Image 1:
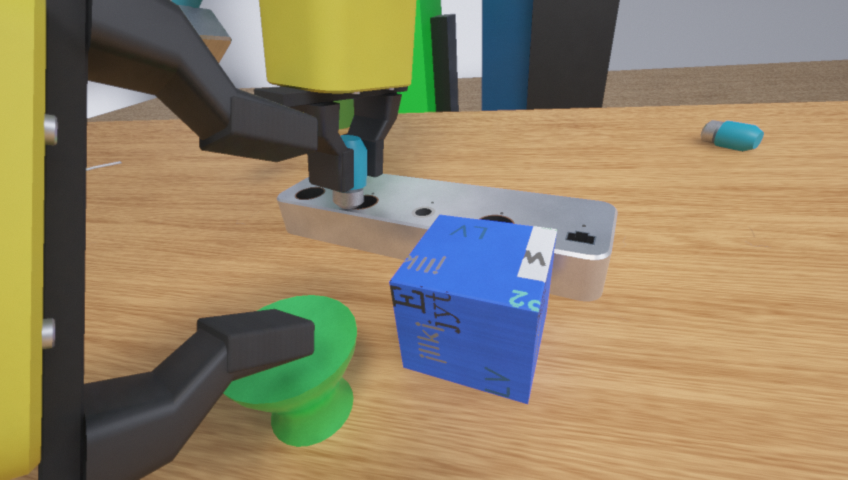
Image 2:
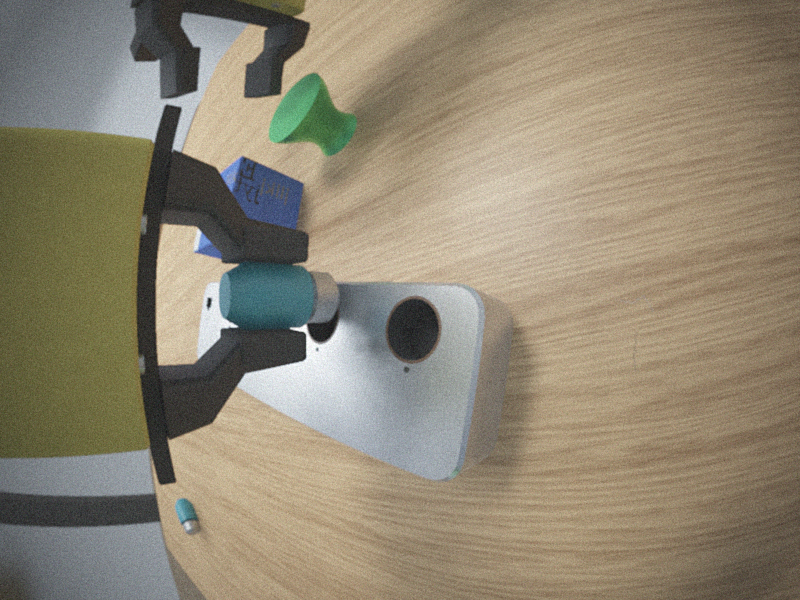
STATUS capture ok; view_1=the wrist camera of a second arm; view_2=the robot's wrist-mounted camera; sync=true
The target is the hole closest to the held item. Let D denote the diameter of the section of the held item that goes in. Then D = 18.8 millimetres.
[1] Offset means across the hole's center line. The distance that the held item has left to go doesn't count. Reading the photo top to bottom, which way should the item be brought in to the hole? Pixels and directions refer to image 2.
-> Toward the bottom
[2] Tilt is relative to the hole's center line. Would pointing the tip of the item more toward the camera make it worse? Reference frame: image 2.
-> Yes
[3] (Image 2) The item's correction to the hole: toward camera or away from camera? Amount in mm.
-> Away from camera, 4 mm.
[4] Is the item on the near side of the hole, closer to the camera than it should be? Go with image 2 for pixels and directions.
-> Yes
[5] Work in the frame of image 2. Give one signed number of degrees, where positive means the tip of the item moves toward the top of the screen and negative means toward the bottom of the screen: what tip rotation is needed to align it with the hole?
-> -9
